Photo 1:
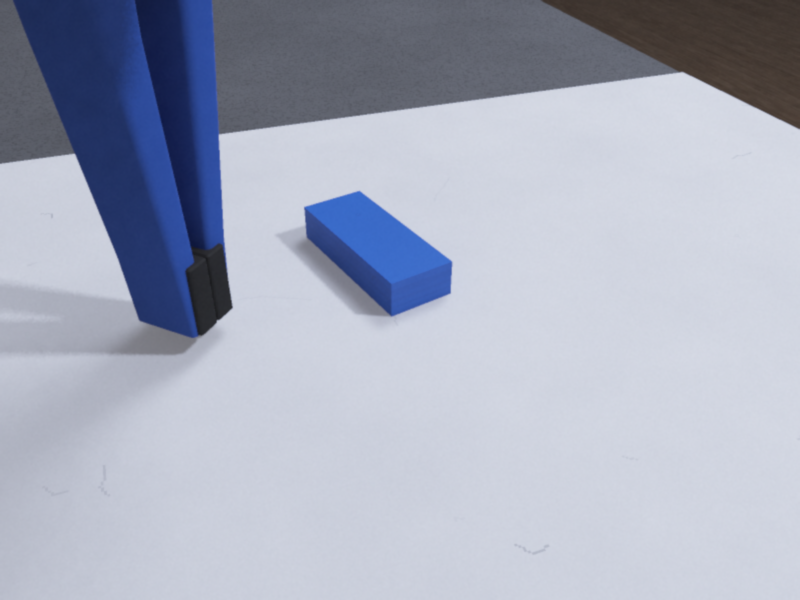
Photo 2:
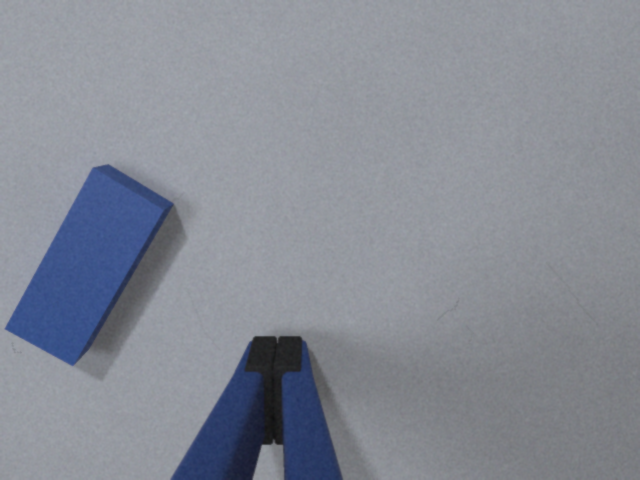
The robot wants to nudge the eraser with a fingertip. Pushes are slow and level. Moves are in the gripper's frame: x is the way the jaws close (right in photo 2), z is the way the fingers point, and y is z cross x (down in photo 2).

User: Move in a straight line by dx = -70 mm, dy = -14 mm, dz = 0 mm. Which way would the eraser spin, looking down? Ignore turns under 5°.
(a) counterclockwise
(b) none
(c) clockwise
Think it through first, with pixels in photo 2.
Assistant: The push goes from [278, 371] to [40, 328].
In photo 2, it goes mostly left.
The center of mass is at [90, 265].
The push's line passes below the center of mass.
Pushing left, below the center of mass, turns it clockwise.
Answer: c

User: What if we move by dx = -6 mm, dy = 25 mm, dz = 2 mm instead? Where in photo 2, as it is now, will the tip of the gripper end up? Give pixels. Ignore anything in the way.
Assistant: [258, 444]

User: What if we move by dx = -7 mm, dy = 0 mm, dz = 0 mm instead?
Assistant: [256, 371]

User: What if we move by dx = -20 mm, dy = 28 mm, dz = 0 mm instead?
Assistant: [215, 454]

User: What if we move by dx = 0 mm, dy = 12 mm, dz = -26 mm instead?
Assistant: [272, 456]
